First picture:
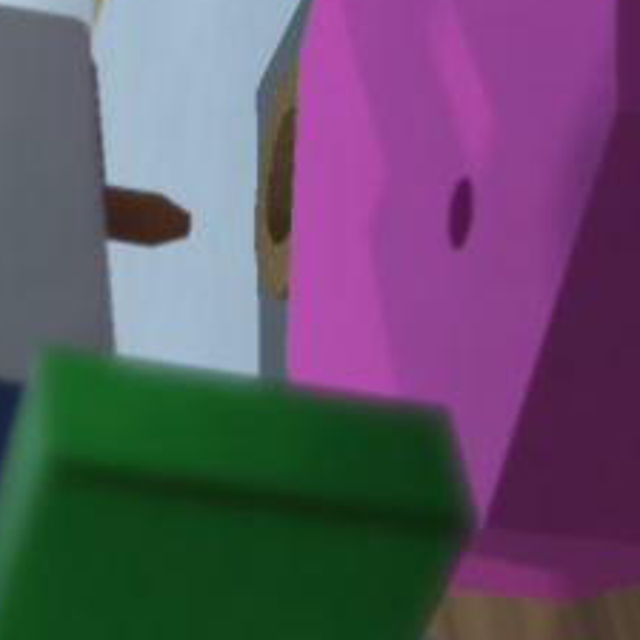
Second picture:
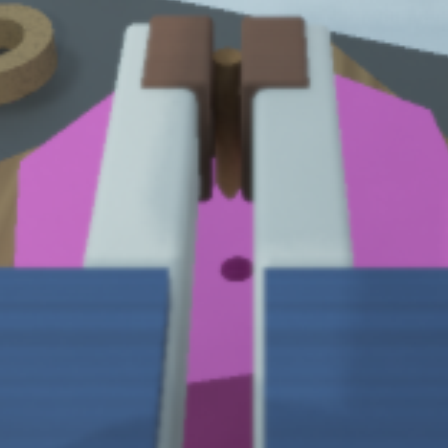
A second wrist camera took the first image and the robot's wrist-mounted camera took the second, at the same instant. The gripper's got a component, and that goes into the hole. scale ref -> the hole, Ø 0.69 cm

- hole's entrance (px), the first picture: [460, 213]
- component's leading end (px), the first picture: [188, 225]
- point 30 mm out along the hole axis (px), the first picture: [147, 172]
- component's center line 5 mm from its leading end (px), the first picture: [134, 216]
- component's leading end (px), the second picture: [229, 195]
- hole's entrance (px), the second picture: [237, 268]
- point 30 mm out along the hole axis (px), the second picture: [229, 154]
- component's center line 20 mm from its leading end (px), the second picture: [228, 108]
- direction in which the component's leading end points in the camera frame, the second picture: [0.00, 0.83, 0.56]
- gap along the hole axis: 0.0268 m
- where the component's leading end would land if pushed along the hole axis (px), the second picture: [237, 297]
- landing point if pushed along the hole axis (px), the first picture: [476, 262]

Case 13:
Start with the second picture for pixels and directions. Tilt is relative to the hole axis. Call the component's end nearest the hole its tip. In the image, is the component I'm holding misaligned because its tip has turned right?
No

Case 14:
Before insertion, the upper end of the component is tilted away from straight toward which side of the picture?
Right

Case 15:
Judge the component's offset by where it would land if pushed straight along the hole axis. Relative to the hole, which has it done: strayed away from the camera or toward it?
toward

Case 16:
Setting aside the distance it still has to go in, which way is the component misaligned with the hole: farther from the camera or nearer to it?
Nearer

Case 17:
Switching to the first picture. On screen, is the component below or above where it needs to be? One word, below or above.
below

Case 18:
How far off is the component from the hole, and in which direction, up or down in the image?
4.4 mm down
